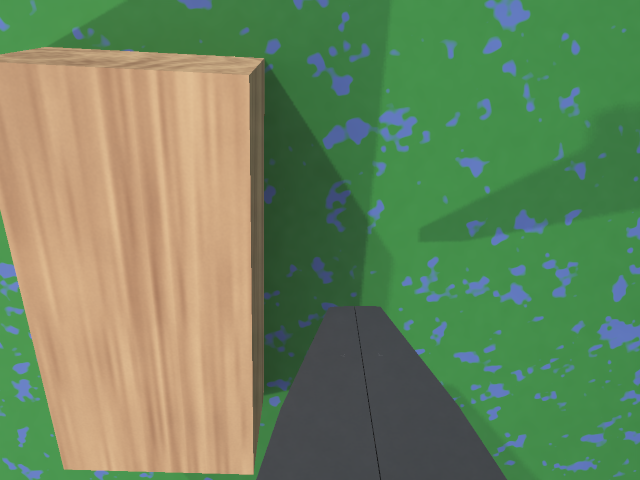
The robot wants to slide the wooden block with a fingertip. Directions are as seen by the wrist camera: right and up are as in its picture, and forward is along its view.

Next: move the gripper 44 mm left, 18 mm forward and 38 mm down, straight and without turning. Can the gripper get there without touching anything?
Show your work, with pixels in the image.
Path of the gripper's tip: (354, 311) to (217, 420)
Height above the table: 30 mm to 30 mm
After 30 mm, a finger hits the wooden block at (252, 375).
Answer: No

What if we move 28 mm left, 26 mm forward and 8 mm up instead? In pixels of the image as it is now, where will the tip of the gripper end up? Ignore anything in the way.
(268, 276)

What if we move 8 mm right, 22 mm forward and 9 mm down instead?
(373, 328)
